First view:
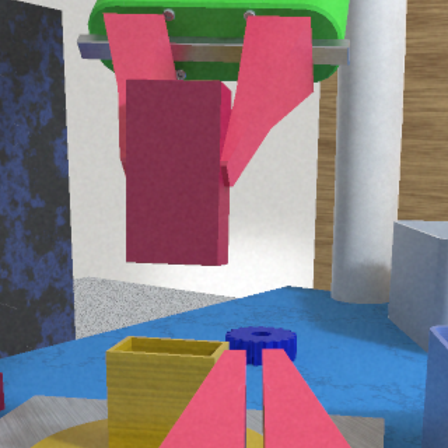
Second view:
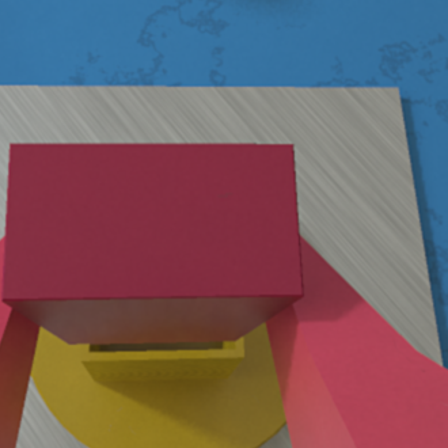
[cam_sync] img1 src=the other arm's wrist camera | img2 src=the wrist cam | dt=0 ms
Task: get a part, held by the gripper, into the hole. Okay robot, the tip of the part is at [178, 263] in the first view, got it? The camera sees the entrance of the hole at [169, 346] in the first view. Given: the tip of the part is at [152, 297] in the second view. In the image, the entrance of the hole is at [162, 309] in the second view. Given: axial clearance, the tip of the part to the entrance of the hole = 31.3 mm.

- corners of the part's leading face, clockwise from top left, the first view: [125, 262], [141, 260], [228, 264], [217, 266]
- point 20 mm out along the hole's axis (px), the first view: [168, 294]
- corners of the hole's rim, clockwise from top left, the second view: [91, 269], [231, 267], [236, 349], [89, 352]
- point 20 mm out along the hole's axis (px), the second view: [163, 289]
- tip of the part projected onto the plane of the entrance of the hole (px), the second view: [153, 327]
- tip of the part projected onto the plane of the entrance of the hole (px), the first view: [178, 343]
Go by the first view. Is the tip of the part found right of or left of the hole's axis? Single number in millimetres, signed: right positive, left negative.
3.6
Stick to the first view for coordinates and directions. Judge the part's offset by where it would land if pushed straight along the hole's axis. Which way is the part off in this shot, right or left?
It's off to the right.
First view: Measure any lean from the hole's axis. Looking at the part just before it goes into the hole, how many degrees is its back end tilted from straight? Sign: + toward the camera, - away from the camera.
-6°
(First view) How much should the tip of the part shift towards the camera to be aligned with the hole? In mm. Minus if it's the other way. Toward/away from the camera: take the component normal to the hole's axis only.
3.9
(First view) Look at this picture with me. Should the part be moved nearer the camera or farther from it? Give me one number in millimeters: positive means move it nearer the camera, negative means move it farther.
+3.9 mm
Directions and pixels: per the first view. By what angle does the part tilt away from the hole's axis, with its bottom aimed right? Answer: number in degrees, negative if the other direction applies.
-1
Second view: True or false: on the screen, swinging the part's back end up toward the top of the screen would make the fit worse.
False
